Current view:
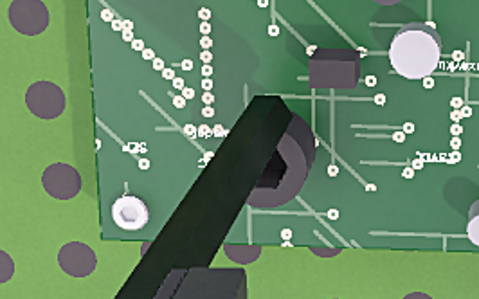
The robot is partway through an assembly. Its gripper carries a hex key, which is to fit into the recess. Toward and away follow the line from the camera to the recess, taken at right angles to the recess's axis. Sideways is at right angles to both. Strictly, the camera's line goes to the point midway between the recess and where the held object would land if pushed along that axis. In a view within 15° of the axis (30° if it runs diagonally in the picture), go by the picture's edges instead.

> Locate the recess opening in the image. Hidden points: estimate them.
[263, 167]
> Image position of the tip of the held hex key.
[269, 115]
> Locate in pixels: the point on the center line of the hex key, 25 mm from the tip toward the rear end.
[233, 172]
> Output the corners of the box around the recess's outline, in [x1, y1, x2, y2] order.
[238, 145, 287, 188]
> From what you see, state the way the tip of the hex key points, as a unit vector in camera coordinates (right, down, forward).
[0.00, -0.30, 0.96]
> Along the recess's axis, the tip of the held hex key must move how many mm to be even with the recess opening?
0.1 mm
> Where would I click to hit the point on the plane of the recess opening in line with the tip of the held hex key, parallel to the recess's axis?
[269, 115]
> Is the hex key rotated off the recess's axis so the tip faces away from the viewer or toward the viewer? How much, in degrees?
0°
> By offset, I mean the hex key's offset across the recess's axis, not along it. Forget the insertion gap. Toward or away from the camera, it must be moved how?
Away from the camera
